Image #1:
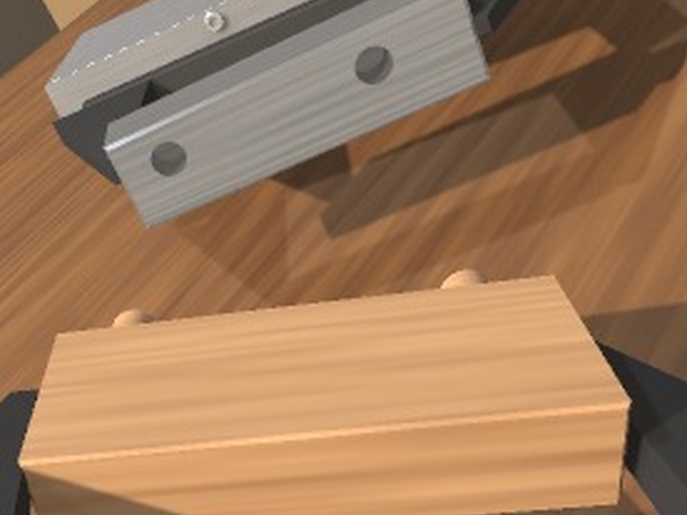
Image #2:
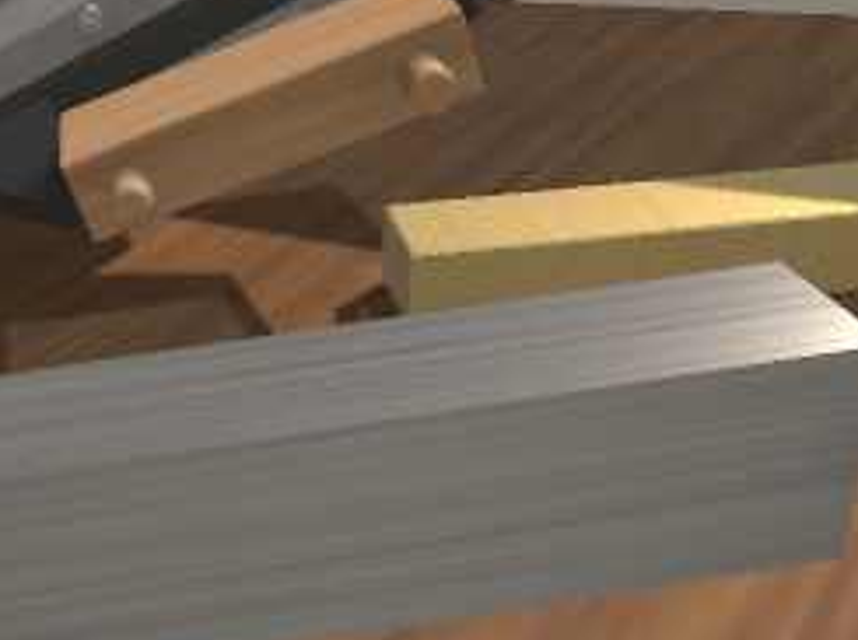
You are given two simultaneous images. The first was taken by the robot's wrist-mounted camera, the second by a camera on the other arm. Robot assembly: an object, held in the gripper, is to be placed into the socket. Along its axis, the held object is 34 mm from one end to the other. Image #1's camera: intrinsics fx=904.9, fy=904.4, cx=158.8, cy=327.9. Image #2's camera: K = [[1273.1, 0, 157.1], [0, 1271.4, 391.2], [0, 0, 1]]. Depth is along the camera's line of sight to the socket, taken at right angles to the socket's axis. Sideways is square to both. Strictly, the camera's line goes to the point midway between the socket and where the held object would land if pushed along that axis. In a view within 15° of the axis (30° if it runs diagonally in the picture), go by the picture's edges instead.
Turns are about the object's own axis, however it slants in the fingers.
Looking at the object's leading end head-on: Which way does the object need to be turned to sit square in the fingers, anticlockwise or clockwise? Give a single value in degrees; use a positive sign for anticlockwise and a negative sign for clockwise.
5
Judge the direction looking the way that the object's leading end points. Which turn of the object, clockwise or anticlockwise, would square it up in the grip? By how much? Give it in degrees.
5 degrees clockwise
